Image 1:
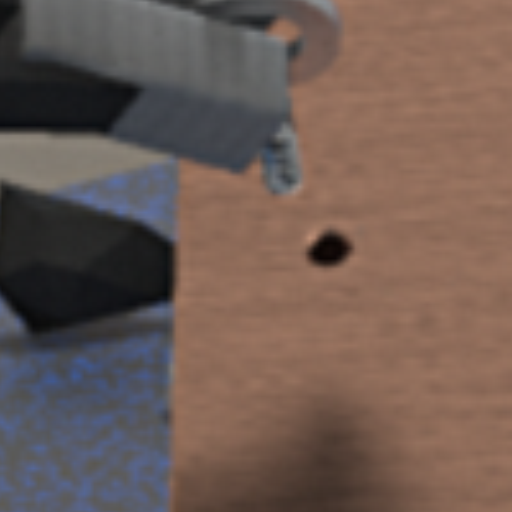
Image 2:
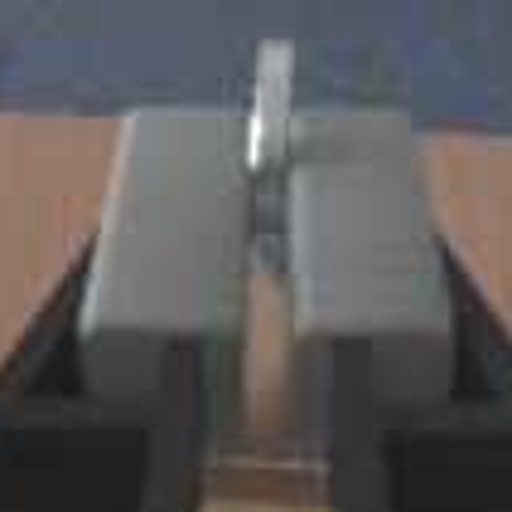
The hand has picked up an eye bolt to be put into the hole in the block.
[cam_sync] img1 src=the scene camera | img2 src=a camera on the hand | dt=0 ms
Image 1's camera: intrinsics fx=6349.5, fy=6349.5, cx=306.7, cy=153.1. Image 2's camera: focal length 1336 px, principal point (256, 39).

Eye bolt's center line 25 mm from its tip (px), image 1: (259, 28)
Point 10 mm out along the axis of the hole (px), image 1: (316, 189)
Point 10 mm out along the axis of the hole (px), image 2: (217, 277)

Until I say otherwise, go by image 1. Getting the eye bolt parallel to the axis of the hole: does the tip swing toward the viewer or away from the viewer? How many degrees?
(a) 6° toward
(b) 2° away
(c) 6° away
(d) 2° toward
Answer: d

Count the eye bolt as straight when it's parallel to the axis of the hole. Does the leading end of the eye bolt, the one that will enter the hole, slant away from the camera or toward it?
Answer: away

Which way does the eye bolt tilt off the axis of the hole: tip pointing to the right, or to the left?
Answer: Left
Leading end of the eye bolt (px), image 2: (270, 266)
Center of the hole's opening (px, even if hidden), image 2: (223, 310)
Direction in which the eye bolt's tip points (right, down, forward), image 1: [0.09, 0.58, 0.81]
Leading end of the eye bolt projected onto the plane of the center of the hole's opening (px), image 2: (274, 333)
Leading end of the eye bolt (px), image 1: (282, 179)
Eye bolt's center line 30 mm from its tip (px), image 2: (272, 106)
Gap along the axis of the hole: 19.5 mm
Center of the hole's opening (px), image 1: (328, 248)

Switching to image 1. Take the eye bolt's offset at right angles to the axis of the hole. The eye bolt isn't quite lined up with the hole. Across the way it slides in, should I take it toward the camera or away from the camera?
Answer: away

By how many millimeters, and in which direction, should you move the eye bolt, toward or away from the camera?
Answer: 5.2 mm away from the camera
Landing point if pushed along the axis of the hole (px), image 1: (307, 294)
